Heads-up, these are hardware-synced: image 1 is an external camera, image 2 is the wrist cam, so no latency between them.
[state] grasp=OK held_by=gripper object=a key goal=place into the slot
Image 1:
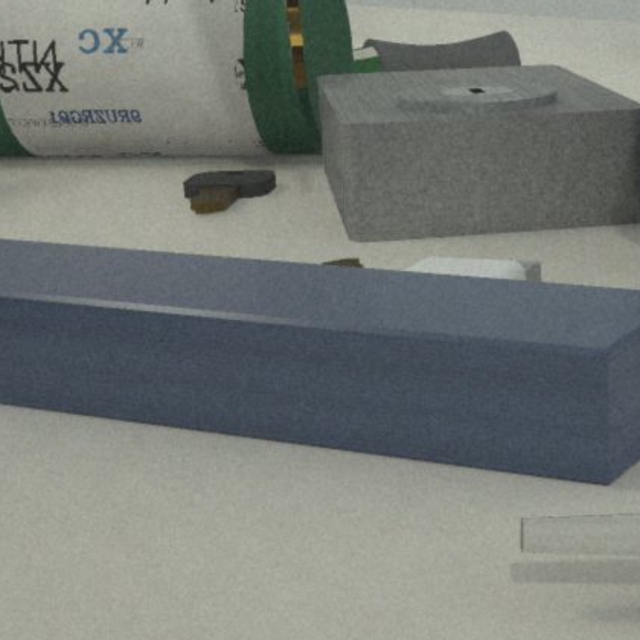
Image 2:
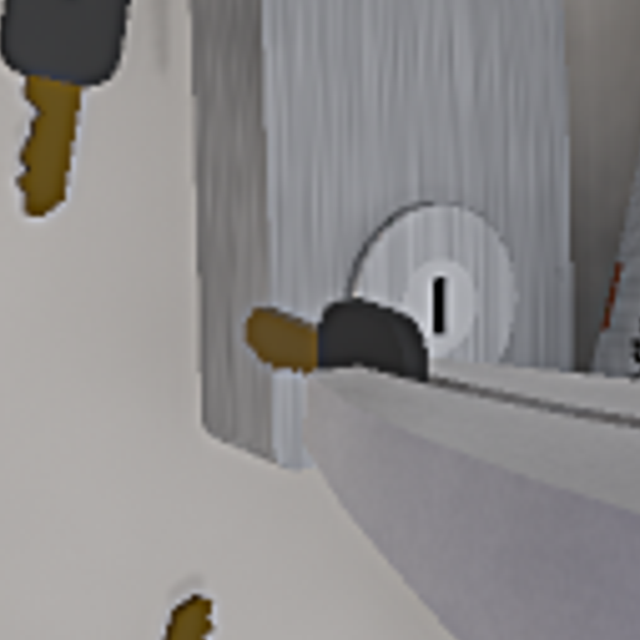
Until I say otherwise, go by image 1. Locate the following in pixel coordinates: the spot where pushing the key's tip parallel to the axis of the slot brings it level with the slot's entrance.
[301, 99]
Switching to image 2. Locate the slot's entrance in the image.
[439, 306]
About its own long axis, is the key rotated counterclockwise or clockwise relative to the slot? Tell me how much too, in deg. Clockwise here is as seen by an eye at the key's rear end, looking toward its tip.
counterclockwise, 1.6°
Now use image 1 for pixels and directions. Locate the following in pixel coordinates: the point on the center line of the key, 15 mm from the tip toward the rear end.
[291, 5]
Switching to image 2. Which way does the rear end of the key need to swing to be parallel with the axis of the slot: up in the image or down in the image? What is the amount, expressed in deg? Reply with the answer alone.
up, 4.8°
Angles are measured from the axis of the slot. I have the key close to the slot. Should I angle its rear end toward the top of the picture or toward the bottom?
Top
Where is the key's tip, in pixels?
[251, 332]
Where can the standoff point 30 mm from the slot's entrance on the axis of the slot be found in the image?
[580, 329]
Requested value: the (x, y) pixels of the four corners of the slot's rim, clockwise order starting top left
[432, 278], [445, 277], [446, 334], [432, 336]
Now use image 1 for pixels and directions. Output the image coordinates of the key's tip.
[300, 85]
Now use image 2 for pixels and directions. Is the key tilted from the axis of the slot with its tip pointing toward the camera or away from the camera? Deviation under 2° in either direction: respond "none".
none
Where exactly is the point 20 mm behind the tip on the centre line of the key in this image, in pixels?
[330, 367]
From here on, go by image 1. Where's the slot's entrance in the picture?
[476, 91]
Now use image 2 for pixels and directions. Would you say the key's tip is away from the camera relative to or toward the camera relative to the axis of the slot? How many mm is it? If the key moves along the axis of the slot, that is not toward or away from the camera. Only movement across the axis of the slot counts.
toward, 32 mm
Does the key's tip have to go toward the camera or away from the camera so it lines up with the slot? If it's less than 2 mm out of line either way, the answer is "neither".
away
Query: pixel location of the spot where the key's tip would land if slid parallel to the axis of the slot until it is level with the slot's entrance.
[241, 330]
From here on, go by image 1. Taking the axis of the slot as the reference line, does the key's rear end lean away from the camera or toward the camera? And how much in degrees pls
toward, 4.7°
